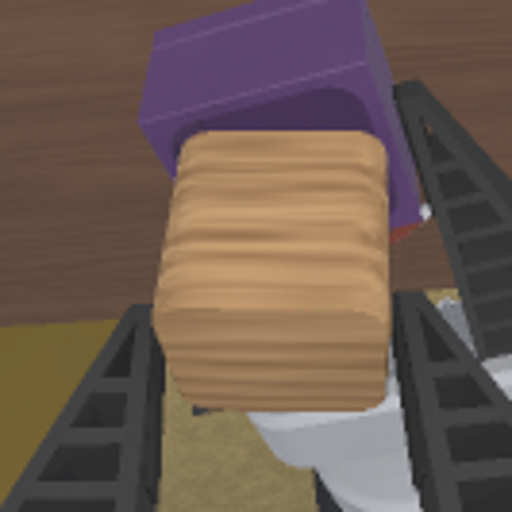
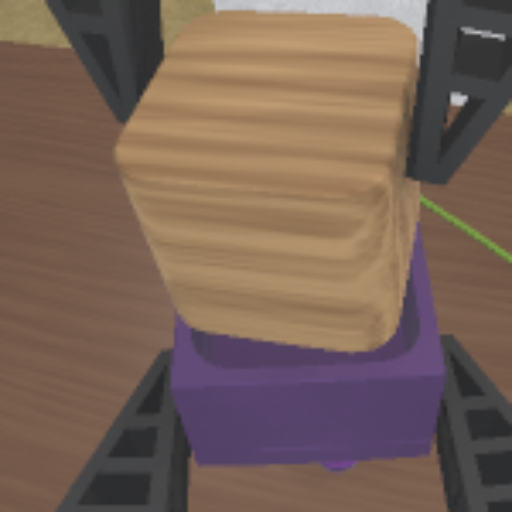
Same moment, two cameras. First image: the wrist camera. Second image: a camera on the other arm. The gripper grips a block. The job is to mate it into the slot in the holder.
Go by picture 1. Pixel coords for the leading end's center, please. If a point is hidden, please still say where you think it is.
(287, 196)
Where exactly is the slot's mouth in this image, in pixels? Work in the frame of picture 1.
(288, 176)
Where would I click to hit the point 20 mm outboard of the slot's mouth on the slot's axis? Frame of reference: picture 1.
(288, 253)
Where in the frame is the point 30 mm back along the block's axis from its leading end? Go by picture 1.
(278, 330)
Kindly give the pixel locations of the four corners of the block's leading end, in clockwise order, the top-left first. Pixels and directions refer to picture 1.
(179, 131), (384, 129), (381, 251), (207, 250)
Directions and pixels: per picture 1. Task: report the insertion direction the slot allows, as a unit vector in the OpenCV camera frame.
[-0.02, -0.69, 0.72]
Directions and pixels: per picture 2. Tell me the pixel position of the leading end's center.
(302, 252)
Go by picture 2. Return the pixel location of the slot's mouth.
(303, 274)
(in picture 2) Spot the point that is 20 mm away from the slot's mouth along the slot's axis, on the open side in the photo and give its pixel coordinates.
(298, 194)
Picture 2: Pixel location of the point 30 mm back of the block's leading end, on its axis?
(277, 123)
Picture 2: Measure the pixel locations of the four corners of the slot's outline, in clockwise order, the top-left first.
(202, 203), (399, 194), (425, 358), (188, 370)
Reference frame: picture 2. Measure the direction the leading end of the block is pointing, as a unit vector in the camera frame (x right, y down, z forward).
[0.08, 0.66, 0.74]
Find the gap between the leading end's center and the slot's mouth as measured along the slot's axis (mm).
6 mm
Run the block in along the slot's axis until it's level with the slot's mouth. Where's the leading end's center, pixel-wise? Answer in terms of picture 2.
(303, 273)
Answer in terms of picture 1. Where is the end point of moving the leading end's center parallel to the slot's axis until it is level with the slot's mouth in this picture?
(287, 174)
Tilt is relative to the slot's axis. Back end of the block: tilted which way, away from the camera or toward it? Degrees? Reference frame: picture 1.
Away from the camera, 5°
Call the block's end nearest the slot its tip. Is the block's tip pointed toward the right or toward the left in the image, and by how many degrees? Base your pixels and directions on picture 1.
Toward the right, 3°
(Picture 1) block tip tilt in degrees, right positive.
3
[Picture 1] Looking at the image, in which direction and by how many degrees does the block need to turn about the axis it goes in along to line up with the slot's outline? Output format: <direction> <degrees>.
counterclockwise 15
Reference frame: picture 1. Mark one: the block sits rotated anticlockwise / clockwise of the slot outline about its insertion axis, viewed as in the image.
clockwise
